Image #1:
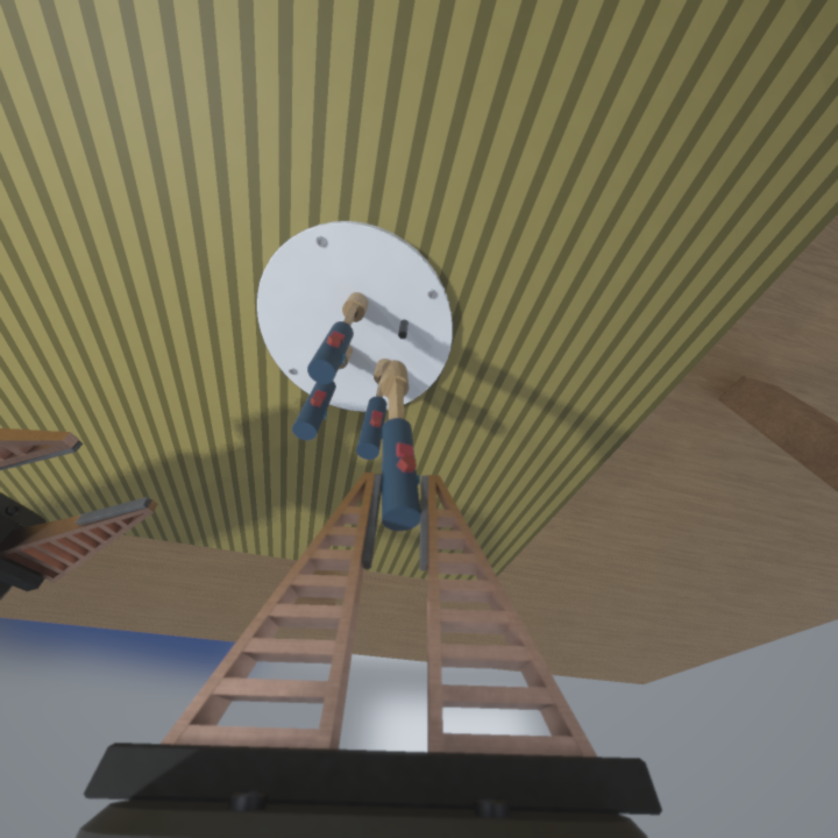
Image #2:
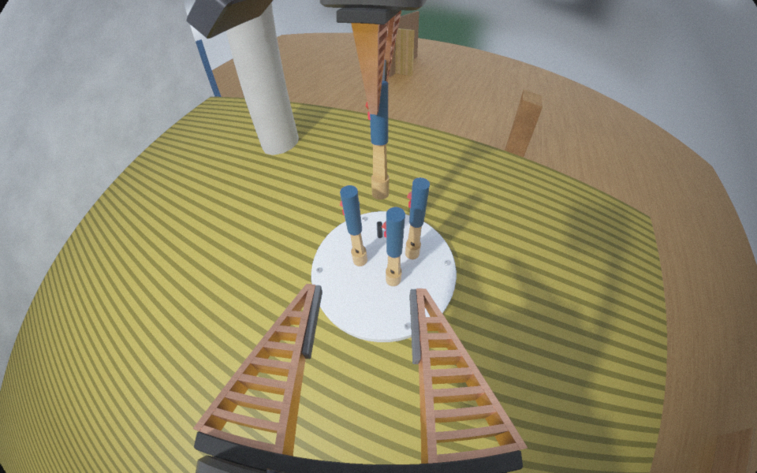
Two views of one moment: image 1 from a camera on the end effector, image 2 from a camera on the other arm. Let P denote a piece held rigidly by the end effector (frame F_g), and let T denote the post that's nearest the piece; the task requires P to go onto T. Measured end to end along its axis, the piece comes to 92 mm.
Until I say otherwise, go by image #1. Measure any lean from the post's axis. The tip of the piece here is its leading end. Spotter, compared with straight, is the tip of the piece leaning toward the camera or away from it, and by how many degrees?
Away from the camera, 2°

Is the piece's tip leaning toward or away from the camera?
It's leaning away from the camera.

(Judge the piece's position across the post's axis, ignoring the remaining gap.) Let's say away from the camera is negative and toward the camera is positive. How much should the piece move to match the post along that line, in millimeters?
+2.8 mm

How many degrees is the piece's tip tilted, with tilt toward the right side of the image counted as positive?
-6°

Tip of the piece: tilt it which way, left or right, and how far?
6° to the right
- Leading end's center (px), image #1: [394, 371]
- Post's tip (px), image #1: [402, 335]
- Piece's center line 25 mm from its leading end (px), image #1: [395, 397]
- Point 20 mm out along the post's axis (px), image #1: [400, 349]
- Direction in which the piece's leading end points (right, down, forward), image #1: [-0.09, -0.61, 0.79]
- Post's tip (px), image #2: [379, 223]
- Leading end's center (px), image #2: [380, 194]
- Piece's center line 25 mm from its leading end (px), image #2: [380, 168]
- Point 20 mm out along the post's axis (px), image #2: [378, 209]
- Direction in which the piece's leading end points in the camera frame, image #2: [0.01, 0.65, 0.76]
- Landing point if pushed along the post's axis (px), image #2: [381, 225]
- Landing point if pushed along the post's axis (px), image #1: [399, 339]
